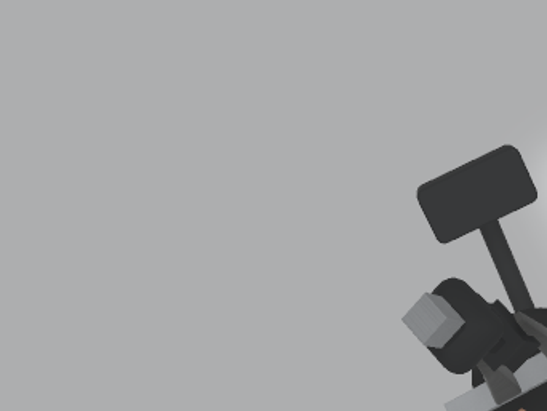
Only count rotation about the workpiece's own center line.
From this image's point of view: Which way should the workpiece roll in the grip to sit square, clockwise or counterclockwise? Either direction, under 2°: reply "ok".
clockwise
